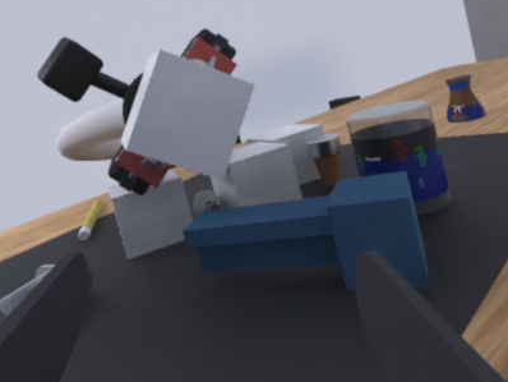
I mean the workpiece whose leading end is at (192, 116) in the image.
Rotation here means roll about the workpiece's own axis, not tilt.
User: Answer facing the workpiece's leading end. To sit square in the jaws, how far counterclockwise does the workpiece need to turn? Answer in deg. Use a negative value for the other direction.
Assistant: -15

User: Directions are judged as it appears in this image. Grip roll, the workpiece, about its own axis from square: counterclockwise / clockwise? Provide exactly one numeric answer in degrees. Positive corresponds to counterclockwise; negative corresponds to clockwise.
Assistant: 15

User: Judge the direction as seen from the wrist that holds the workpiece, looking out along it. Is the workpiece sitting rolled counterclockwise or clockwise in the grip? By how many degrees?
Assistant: Clockwise, 15°

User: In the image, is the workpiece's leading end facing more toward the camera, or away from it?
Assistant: Toward

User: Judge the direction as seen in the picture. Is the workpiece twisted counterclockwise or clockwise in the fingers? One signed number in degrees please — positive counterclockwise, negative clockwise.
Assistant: 15
